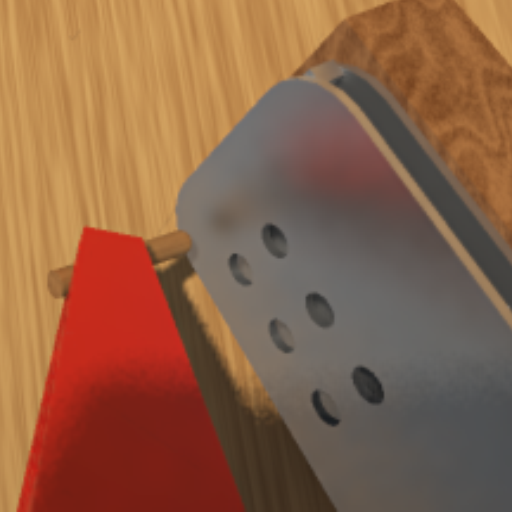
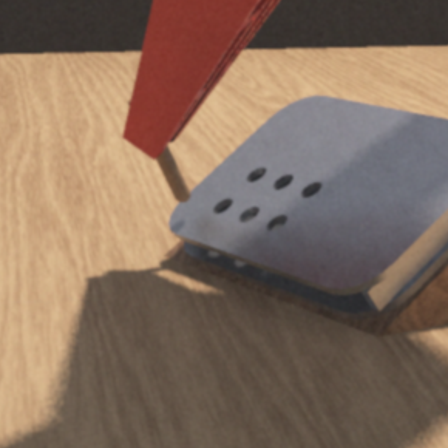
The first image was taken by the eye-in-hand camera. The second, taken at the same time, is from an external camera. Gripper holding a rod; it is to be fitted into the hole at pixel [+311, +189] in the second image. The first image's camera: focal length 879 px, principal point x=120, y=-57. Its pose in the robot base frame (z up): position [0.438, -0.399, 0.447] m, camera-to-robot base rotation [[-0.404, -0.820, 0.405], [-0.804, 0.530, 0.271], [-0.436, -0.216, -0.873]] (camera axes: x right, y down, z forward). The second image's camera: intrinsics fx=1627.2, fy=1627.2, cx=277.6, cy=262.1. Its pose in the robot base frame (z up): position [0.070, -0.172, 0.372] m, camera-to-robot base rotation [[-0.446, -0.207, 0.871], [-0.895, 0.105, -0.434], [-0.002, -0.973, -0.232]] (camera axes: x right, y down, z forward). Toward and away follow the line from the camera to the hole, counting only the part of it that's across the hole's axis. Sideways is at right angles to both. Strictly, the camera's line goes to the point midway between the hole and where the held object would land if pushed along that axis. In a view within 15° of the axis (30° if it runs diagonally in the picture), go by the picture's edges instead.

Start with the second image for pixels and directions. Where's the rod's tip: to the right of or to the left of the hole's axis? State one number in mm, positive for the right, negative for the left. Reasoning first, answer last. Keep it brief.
Tip at x=186, y=201, hole at x=311, y=189
Gap along the axis ≈ 3.4 mm
Pushed straight in, it lands at x=192, y=211
Its miss has a component of 111.0 px to the left
Scale that way ≈ 3.92 px/mm
Offset = 111.0 / 3.92 = 28.3 mm
=> -28.3
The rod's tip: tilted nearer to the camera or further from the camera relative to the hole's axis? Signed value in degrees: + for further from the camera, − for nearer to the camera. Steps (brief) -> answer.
If it were straight, the rod would be seen about 64° from end-on
It's seen about 71° from end-on
Its tail end leans 71 - 64 = 7° further from the camera, so its tip points nearer to the camera
=> -7
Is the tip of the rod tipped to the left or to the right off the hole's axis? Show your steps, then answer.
Tip at x=186, y=201
10 mm back along its center line: x=169, y=168
If it were straight, that would be at x=166, y=172
The difference has a component of 4.8 px to the right
At about 3.87 px/mm, that's 4.8 / 3.87 = 1.2 mm
Its tail end leans asin(1.2 / 10) = 7° that way, so its tip points to the left
=> Left
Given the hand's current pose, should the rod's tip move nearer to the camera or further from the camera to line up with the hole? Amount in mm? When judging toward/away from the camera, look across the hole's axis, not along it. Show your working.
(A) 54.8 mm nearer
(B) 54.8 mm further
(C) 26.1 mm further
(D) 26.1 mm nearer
The second image: tip at x=186, y=201, hole at x=311, y=189
The first image: tip at x=188, y=240, hole at x=367, y=385
Let g be the gap along the axis, d the offset away from the second image's camera, and s the offset to the right in the second image
s ≈ -28.3 mm
In the second image it looks 14.8 mm out along the axis: 0.88 g + 0.47 d + 0.02 s = 14.8
In the first image it looks -36.0 mm across the axis (down is positive): -0.89 d + 0.45 s = -36.0
Solving: g = 3.5 mm, d = 26.1 mm
=> D
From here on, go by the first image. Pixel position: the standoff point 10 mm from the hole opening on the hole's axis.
x=326, y=417
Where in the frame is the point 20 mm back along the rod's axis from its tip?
x=105, y=267
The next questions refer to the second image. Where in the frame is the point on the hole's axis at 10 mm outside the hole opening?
x=292, y=159
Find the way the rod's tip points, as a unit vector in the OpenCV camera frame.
[0.40, 0.84, 0.37]
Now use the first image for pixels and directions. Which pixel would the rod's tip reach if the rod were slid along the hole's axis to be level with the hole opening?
x=201, y=233
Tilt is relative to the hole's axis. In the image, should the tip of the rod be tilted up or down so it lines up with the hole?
up
